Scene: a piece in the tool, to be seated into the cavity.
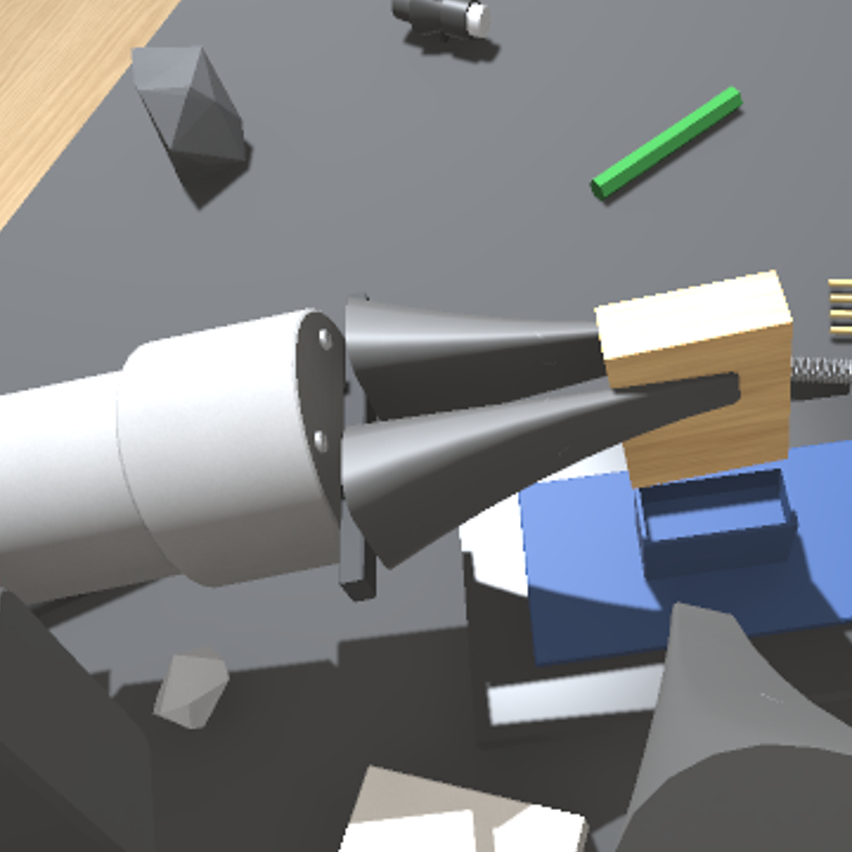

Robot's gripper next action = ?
Tilt the piece's top 7° to the right and 6° nearer to the camera, pivoting on its leading end. Shift the piece 5 mm to the right. Then slide it straight in.
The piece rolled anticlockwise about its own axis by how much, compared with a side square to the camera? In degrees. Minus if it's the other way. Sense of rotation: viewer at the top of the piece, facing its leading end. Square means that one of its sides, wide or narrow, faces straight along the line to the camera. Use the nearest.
7
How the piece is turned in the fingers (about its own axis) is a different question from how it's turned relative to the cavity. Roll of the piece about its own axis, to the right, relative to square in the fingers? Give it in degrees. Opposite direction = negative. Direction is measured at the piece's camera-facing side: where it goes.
0
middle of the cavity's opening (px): (715, 504)
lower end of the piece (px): (703, 449)
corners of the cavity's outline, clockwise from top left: (638, 487), (780, 468), (793, 521), (647, 541)
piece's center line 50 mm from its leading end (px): (692, 323)
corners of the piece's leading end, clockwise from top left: (623, 441), (773, 411), (788, 459), (632, 489)
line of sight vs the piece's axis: 38°
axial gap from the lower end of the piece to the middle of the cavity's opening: 32 mm
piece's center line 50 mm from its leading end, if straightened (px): (714, 342)
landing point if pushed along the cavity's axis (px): (699, 501)
